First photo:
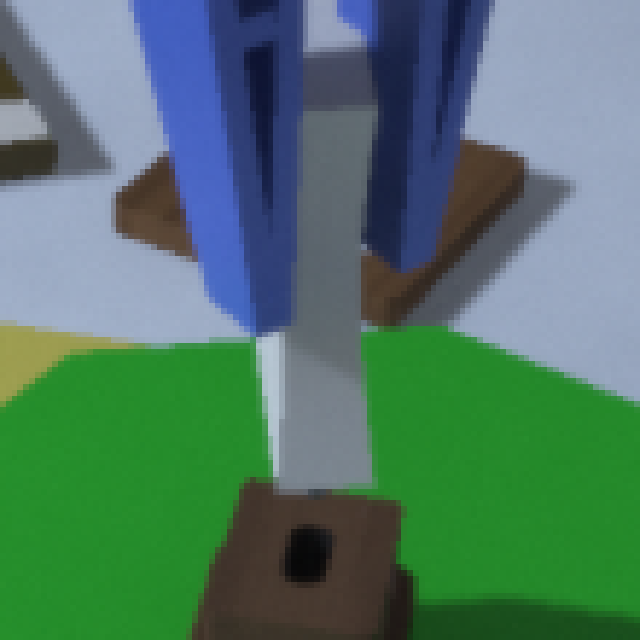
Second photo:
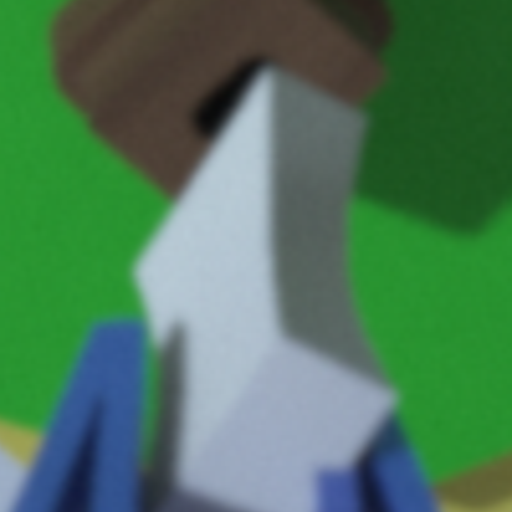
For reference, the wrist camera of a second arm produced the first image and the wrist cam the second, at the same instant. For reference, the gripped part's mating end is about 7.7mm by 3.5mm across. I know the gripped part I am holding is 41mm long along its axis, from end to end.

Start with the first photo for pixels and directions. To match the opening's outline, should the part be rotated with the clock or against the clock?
with
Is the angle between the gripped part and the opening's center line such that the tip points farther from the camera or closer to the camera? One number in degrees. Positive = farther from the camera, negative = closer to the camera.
4.0
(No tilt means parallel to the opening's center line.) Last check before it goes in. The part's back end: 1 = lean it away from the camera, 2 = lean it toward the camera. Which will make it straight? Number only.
1
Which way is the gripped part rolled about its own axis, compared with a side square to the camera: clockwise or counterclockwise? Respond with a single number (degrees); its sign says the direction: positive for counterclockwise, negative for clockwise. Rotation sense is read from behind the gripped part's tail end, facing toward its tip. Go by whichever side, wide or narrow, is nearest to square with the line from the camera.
5.5
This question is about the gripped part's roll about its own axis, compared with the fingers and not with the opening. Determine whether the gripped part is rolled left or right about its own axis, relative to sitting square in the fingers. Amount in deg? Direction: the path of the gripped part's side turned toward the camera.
30.5° left
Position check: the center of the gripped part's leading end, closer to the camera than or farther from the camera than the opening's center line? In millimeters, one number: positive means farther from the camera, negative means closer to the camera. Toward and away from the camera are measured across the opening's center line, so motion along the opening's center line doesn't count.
0
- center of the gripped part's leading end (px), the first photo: (314, 484)
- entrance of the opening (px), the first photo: (307, 554)
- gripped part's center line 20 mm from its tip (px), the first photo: (312, 284)
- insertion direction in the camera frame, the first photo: [-0.06, 0.77, 0.64]
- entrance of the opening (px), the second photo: (236, 99)
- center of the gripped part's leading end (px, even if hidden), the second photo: (248, 145)
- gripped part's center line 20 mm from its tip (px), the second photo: (251, 291)
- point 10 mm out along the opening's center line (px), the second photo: (253, 162)
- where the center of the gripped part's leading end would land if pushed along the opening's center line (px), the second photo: (236, 99)
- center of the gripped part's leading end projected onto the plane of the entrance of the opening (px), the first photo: (307, 554)
